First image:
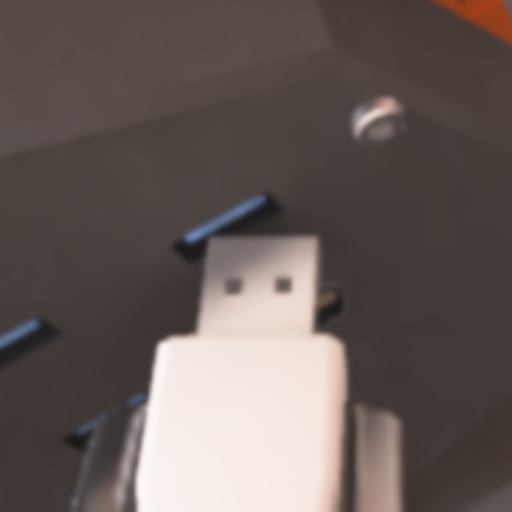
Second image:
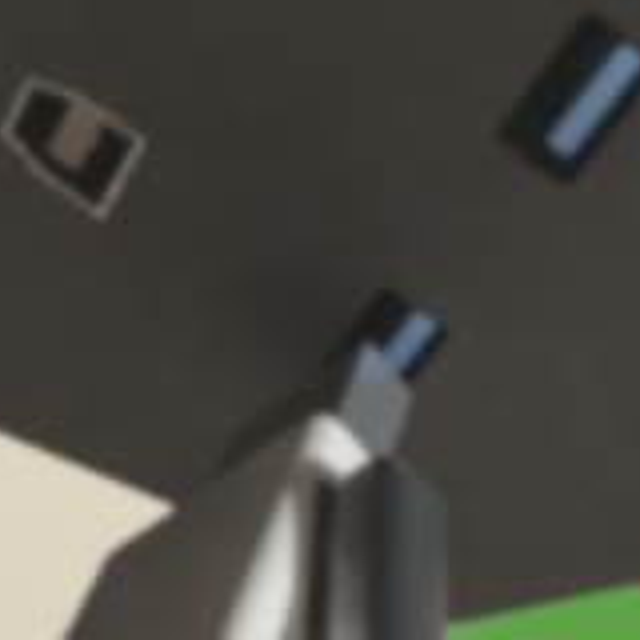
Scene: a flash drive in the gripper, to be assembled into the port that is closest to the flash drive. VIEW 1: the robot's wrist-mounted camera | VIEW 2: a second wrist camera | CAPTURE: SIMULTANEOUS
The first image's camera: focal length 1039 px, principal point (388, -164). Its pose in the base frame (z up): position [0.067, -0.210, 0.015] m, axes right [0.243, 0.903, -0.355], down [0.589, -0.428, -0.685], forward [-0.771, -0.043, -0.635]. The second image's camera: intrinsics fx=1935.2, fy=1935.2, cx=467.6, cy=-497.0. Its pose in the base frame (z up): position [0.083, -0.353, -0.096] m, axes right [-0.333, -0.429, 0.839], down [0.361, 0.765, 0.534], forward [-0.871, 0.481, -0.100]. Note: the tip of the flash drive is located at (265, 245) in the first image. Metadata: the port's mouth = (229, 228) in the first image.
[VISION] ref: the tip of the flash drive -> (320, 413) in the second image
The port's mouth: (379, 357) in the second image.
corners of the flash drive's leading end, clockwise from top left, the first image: (209, 236), (317, 234), (320, 255), (215, 256)
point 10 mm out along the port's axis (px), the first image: (248, 307)
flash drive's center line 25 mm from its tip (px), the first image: (242, 498)
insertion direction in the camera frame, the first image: [-0.32, -0.55, 0.77]
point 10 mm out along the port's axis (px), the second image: (311, 491)
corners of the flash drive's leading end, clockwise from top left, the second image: (229, 432), (368, 338), (414, 393), (274, 486)
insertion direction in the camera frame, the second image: [0.37, -0.43, 0.83]
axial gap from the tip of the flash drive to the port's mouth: 3 mm
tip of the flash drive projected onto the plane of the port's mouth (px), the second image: (343, 369)
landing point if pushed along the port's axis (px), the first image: (258, 220)
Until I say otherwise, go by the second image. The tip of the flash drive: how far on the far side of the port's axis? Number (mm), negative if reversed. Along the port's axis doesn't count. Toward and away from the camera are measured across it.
3
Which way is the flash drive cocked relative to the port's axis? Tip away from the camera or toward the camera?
away
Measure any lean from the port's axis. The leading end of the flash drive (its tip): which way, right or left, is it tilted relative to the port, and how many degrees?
Left, 4°
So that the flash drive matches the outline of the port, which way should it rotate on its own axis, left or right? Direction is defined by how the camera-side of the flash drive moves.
left
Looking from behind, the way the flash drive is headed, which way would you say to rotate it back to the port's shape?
Counterclockwise.
